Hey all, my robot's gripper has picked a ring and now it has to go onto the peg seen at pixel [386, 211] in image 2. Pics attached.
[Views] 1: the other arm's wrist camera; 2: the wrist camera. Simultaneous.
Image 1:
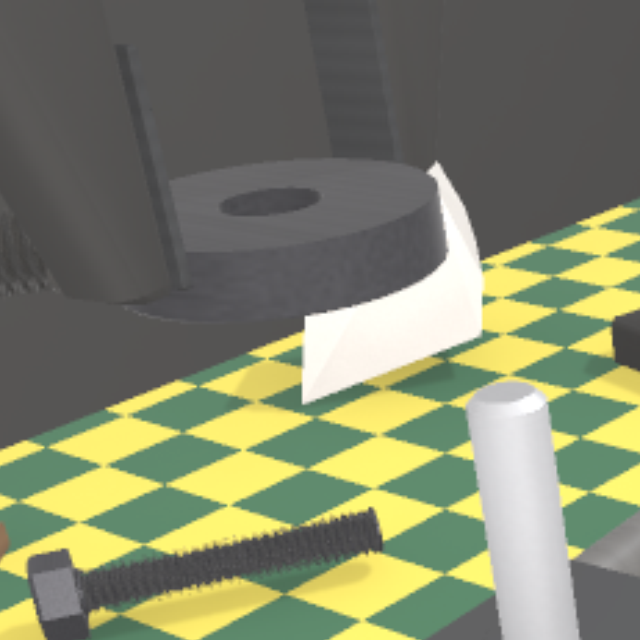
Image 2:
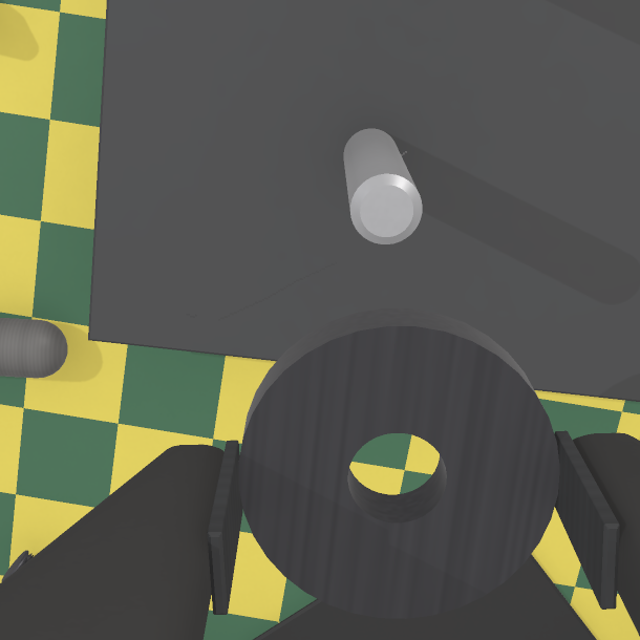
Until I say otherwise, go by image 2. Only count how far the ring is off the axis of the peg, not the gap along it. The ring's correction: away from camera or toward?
Toward the camera.
